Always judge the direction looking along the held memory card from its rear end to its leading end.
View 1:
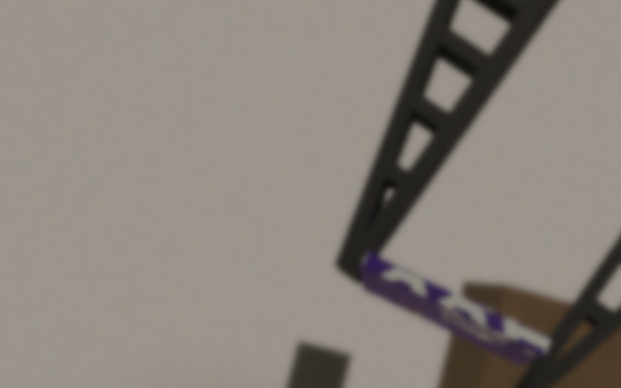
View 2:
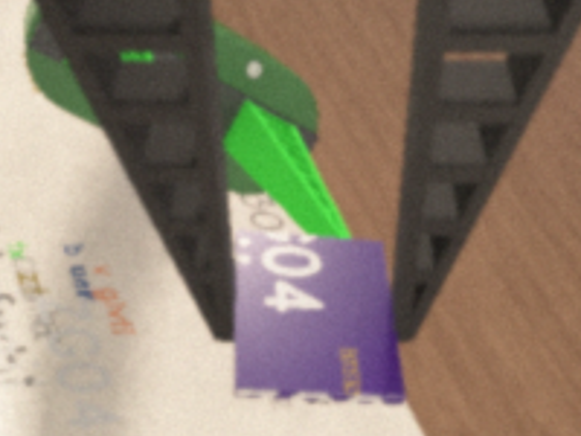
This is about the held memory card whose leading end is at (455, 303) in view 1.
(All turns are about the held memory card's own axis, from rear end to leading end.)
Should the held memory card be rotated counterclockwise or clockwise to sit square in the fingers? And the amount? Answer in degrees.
9 degrees counterclockwise
